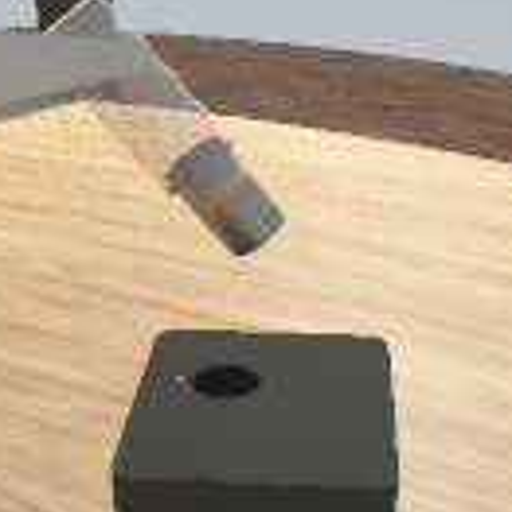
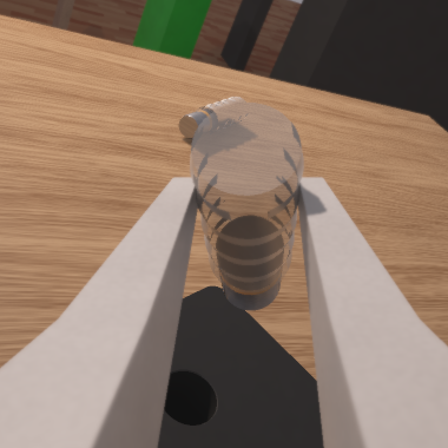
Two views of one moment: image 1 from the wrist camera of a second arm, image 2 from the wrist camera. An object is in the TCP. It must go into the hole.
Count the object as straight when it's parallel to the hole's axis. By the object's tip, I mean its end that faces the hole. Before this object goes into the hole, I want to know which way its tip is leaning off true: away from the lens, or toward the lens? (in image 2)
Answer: Away from the lens

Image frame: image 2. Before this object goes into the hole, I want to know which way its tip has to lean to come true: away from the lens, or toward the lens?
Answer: Toward the lens

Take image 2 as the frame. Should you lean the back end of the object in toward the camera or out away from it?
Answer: away

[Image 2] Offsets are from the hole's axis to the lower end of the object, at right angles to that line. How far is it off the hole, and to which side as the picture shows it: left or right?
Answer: 0.8 mm to the right

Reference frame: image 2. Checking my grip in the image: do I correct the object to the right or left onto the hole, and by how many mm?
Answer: Left, 0.8 mm

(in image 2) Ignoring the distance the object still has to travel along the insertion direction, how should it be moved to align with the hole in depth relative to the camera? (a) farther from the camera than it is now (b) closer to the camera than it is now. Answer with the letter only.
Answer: b

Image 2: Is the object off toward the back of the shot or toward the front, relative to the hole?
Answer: Toward the back

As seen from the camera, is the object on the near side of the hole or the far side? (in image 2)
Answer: far

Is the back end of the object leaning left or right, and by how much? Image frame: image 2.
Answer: Left, 9.4°
